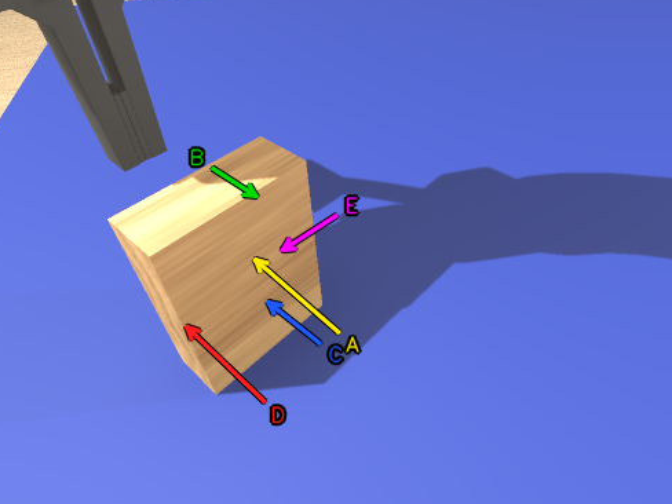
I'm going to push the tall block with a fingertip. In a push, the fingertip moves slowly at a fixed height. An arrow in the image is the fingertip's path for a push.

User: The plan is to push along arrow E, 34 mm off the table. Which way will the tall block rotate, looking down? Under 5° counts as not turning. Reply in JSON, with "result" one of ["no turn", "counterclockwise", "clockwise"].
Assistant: {"result": "no turn"}
